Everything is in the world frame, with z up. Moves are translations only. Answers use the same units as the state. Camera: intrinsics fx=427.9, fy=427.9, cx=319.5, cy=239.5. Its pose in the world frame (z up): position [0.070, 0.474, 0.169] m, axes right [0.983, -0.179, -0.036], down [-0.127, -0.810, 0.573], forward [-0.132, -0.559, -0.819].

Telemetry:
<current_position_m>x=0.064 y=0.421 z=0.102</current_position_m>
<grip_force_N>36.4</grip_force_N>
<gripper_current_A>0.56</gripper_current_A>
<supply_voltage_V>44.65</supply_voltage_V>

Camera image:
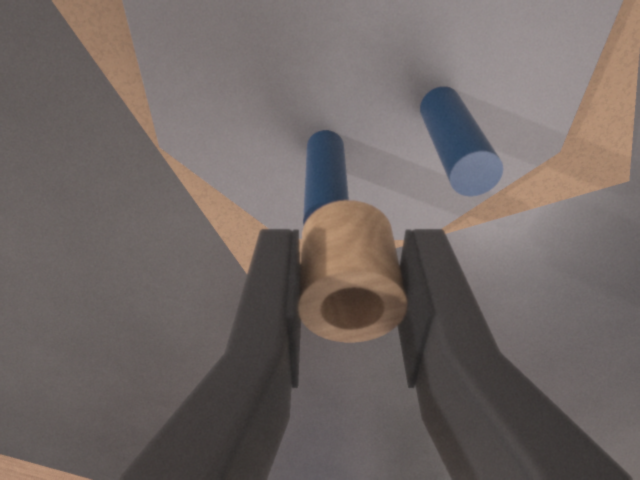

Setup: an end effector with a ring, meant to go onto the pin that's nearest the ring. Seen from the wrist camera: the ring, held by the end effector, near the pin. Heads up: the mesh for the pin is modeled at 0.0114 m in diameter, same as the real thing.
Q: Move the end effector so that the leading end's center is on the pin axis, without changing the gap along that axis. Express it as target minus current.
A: x=-0.005 y=-0.001 z=0.000
